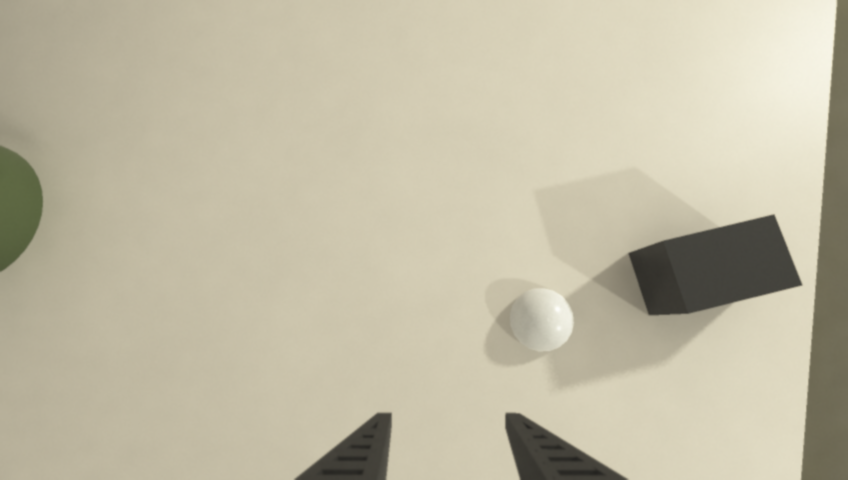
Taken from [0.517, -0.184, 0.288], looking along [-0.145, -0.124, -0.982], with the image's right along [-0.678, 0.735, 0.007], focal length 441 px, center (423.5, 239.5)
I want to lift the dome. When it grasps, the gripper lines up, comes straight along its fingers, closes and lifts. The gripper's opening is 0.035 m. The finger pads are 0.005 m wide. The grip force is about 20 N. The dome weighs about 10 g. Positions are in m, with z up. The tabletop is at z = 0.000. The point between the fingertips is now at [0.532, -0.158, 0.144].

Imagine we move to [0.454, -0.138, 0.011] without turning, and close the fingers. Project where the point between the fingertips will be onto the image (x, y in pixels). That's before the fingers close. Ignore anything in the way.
[543, 301]

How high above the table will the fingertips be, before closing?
0.011 m

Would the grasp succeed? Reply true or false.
false
